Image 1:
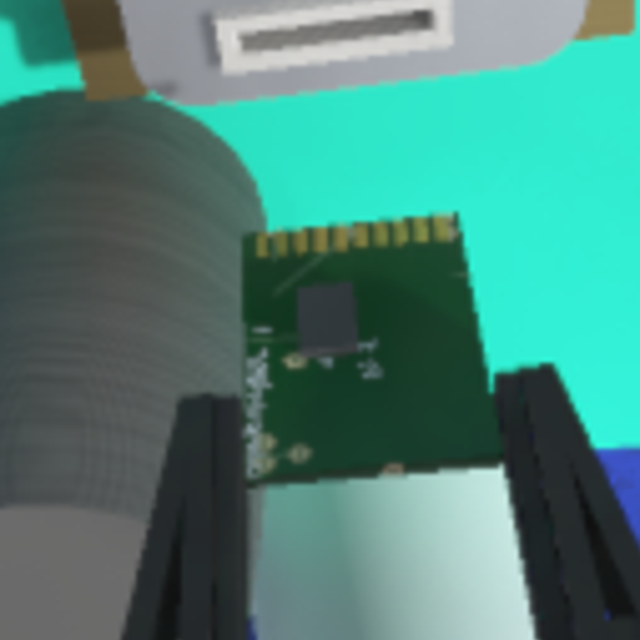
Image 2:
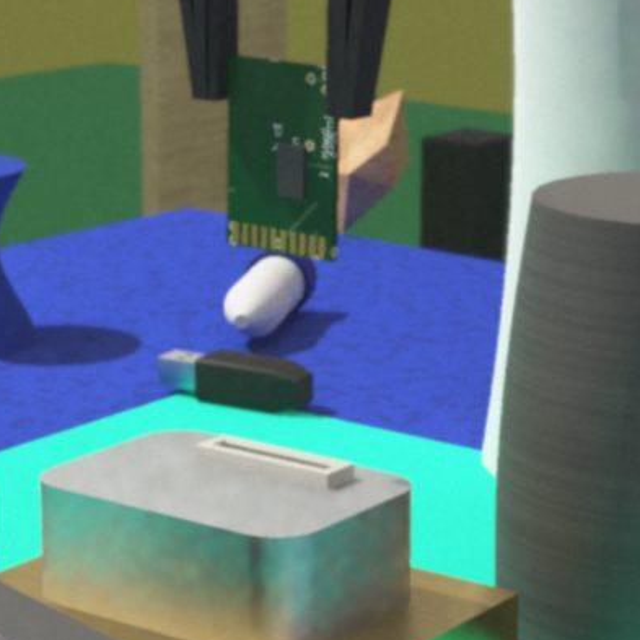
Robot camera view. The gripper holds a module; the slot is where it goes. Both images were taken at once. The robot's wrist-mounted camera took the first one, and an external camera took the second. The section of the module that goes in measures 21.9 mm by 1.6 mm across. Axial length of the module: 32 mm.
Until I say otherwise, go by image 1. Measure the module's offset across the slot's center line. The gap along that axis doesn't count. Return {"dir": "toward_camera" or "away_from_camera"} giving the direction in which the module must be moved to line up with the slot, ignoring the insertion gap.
{"dir": "toward_camera"}

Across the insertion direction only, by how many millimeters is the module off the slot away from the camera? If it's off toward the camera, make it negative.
+0.9 mm

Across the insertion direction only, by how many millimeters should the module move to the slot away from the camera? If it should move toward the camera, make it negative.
-0.9 mm

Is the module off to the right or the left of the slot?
It's off to the left.

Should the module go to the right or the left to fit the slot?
It should go to the right.

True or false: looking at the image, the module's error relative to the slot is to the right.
False
